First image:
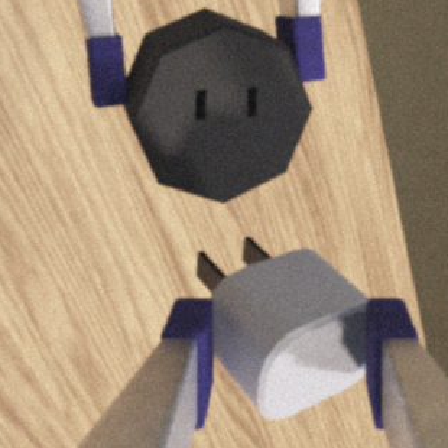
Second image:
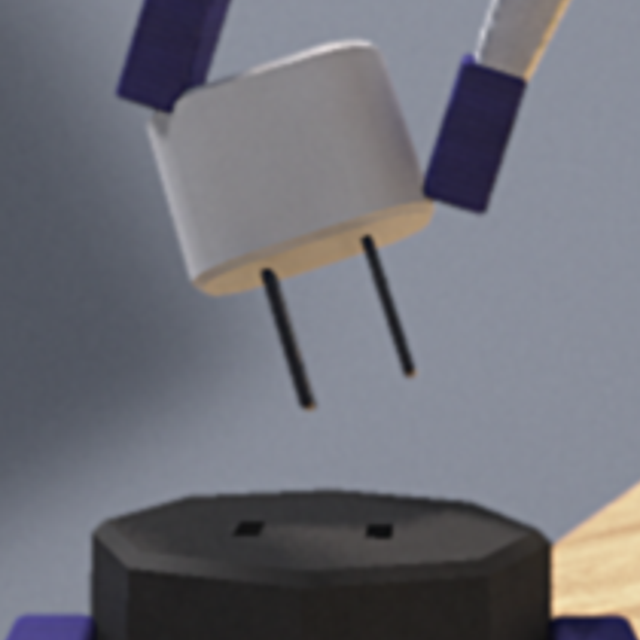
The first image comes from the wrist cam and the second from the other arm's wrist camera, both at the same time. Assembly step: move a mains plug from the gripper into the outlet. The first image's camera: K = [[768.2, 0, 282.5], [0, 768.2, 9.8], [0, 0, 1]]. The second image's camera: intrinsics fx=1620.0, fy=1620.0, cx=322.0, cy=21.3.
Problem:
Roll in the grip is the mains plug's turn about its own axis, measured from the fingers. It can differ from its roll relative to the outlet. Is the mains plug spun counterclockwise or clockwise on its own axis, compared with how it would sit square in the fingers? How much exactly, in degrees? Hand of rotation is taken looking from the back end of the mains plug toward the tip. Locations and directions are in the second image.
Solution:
7 degrees clockwise
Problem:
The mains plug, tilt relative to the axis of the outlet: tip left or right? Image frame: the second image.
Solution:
right
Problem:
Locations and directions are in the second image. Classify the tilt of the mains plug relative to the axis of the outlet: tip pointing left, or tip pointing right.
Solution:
right
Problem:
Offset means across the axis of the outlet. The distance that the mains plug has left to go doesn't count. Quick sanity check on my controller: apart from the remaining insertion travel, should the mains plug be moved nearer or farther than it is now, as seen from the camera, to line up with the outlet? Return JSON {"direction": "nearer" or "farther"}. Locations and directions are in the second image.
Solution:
{"direction": "nearer"}
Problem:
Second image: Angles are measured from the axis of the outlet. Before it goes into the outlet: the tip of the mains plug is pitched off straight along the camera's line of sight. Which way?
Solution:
Toward the lens
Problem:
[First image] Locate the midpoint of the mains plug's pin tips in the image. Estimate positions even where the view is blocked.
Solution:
(222, 254)
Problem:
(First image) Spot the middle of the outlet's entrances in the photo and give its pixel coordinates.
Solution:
(226, 103)
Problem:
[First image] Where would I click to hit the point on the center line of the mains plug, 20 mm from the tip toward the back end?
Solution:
(270, 304)
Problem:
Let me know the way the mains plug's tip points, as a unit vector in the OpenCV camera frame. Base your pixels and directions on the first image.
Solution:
[-0.58, -0.29, 0.76]
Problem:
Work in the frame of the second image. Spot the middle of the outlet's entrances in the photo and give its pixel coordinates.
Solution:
(314, 530)
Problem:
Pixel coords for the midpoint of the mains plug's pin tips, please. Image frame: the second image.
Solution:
(360, 392)
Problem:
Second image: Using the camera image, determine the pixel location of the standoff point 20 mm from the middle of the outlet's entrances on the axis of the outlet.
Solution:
(316, 321)
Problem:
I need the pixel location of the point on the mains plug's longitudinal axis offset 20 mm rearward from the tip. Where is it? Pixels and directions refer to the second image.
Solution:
(310, 233)
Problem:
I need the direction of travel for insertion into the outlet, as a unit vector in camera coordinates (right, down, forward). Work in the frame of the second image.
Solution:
[-0.01, 0.99, -0.12]
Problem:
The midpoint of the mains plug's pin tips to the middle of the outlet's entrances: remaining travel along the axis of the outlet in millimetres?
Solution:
10 mm
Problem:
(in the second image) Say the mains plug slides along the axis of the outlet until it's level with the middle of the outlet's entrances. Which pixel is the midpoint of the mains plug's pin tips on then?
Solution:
(360, 476)
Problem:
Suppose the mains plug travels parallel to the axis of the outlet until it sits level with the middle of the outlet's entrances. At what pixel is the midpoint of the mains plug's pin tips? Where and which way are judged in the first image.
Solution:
(213, 236)
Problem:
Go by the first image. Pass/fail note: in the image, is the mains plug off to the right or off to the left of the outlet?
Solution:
Off to the left
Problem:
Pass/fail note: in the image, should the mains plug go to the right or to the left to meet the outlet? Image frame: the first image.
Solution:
To the right
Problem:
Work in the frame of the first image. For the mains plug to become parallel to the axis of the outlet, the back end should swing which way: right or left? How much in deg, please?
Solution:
18 degrees left
